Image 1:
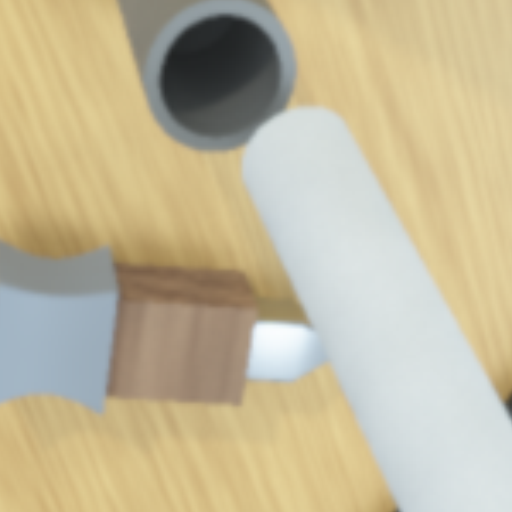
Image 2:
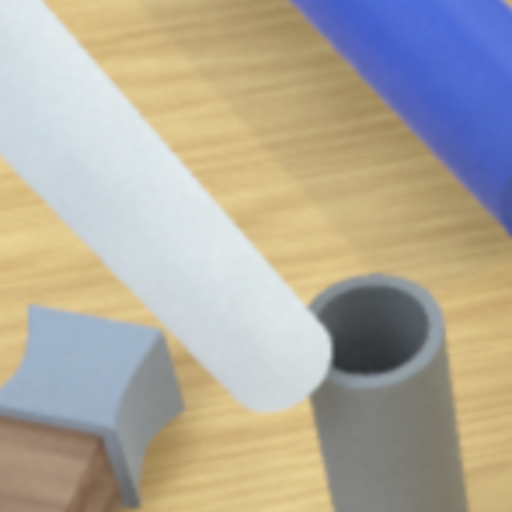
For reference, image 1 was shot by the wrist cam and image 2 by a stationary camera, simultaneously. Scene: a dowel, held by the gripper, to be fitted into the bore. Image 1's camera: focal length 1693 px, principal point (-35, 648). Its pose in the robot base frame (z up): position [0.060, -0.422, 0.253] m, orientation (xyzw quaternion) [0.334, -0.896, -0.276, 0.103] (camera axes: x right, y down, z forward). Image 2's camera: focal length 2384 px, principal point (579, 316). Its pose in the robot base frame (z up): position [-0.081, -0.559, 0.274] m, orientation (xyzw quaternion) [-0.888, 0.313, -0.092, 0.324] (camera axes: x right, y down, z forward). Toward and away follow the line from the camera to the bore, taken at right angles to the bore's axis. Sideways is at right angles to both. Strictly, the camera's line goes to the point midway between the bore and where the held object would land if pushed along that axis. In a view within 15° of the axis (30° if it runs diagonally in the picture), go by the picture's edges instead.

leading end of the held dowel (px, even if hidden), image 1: (291, 148)
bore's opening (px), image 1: (220, 77)
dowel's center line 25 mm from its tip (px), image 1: (361, 282)
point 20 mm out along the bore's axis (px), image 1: (244, 131)
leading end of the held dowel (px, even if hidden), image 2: (286, 369)
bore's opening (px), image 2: (370, 329)
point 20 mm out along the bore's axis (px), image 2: (351, 217)
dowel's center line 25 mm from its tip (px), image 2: (183, 258)
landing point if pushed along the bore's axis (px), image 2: (288, 378)
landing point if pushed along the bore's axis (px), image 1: (289, 143)

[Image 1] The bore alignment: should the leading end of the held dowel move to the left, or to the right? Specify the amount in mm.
3.8 mm left

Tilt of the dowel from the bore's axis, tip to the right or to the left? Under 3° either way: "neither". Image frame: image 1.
neither

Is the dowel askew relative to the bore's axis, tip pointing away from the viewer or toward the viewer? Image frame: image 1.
toward

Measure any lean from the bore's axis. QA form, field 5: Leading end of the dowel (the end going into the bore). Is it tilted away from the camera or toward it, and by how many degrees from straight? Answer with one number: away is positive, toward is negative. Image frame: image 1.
-19°

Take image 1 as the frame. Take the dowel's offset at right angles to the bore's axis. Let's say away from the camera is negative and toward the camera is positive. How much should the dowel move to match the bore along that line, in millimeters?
+10.9 mm
